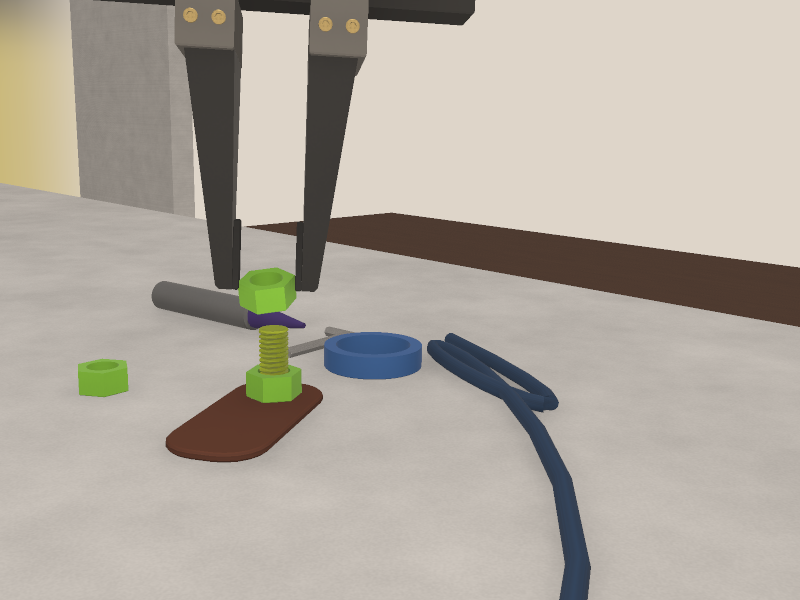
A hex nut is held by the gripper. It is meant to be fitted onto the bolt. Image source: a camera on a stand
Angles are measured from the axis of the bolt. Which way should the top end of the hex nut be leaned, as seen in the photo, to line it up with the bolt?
Right
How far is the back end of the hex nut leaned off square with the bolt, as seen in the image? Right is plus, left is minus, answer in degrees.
-5°
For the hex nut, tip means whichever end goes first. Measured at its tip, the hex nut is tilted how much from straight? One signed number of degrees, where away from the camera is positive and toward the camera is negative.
+13°
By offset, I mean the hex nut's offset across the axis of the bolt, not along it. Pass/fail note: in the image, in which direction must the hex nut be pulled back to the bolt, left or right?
Right
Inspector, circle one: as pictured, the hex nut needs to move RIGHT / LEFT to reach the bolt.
Right
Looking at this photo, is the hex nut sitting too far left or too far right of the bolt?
It's sitting too far left.
